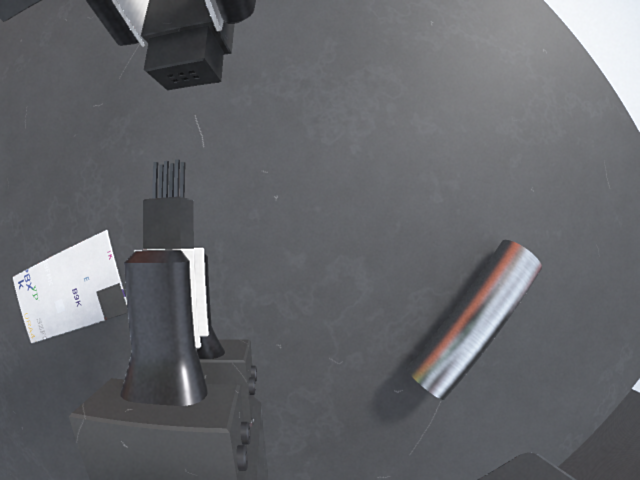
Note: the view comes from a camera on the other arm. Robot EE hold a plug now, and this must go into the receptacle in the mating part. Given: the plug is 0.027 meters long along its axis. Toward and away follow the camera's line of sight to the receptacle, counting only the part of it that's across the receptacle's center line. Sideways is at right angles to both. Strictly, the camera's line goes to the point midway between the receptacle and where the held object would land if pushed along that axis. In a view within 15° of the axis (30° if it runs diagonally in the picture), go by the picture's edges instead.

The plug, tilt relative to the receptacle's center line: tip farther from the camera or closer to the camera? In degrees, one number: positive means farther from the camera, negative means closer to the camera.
0

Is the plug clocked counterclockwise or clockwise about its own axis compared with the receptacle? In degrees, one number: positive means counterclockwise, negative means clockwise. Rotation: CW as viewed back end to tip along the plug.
+1

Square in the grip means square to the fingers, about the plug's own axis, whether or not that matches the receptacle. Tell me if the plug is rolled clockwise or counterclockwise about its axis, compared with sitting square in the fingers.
counterclockwise

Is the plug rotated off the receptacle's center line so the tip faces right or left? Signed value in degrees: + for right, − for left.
0

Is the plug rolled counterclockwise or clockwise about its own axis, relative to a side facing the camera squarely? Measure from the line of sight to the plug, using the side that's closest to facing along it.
counterclockwise

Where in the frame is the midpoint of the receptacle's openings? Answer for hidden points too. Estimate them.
(183, 76)

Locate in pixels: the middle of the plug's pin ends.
(169, 162)

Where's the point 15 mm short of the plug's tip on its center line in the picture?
(168, 236)

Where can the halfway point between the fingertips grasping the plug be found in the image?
(170, 249)

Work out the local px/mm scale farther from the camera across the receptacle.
2.0

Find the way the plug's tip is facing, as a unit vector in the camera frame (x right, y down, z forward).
[-0.02, -1.00, -0.01]

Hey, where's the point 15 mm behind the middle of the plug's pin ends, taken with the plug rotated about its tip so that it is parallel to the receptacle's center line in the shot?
(168, 236)

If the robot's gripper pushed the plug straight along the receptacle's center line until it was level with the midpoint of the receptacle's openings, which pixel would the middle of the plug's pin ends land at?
(176, 76)
